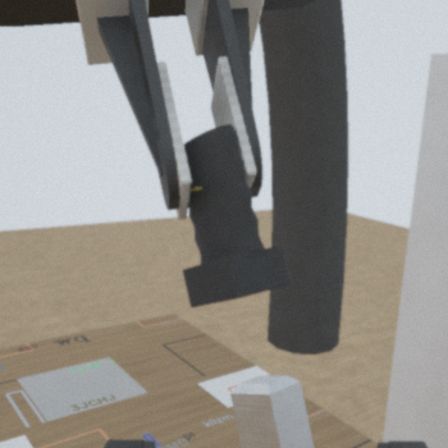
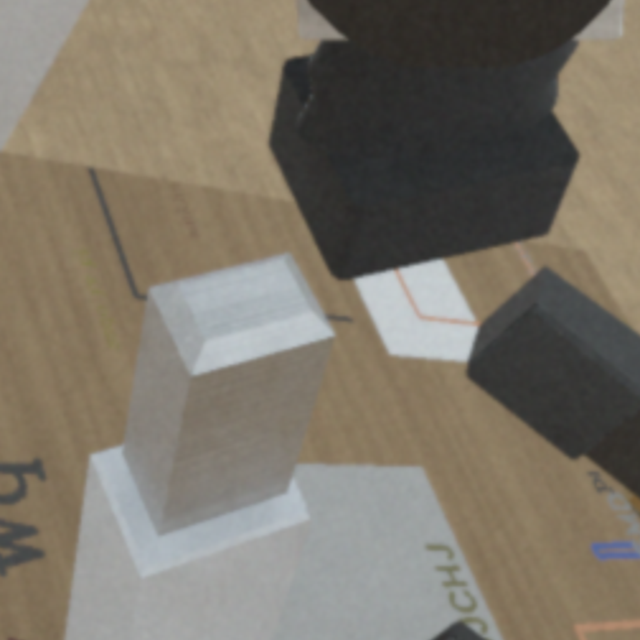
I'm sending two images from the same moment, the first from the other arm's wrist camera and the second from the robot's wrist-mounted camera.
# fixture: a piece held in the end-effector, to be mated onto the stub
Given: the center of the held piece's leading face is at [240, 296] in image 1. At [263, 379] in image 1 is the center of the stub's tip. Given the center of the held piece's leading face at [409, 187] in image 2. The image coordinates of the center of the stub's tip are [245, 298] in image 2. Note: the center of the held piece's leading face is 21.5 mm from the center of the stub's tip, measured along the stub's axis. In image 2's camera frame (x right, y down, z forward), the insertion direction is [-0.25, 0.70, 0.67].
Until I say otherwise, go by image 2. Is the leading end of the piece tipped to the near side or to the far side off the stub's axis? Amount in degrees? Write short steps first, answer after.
Leading end at [409, 187]
10 mm back along its center line: [434, 101]
If it were straight, that would be at [437, 100]
The difference has a component of 2.3 px to the near side
At about 8.55 px/mm, that's 2.3 / 8.55 = 0.3 mm
Its rear end leans asin(0.3 / 10) = 2° that way, so its leading end points to the far side
So: 2 degrees to the far side
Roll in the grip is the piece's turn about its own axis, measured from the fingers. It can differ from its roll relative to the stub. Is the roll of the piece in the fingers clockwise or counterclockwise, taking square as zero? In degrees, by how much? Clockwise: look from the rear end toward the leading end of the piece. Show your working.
Across its leading end, its midline runs from [297, 209] to [513, 166]
Square in the fingers, that would run from [289, 167] to [525, 206]
So it's rolled about 26° counterclockwise
So: 26 degrees counterclockwise
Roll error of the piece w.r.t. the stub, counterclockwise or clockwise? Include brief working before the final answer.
Across its leading end, its midline runs from [297, 209] to [513, 166]
Matched to the stub, that would run from [300, 215] to [509, 161]
So it's rolled about 3° clockwise
So: clockwise
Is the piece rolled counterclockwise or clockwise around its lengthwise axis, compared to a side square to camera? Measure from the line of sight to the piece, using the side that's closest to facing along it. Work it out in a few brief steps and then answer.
Across its leading end, its midline runs from [297, 209] to [513, 166]
Square to the camera, that would run from [293, 153] to [523, 221]
So it's rolled about 36° counterclockwise
So: counterclockwise
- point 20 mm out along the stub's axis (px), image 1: [246, 299]
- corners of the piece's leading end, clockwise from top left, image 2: [263, 138], [474, 102], [554, 236], [333, 286]
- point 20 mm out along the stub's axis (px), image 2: [280, 147]
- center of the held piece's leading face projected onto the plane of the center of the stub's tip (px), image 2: [357, 346]
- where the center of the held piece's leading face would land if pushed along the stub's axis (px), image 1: [259, 390]
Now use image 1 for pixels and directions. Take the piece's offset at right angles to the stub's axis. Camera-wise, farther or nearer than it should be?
Nearer
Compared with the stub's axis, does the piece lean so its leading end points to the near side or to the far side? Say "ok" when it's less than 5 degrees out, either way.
ok
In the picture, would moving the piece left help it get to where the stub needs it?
No
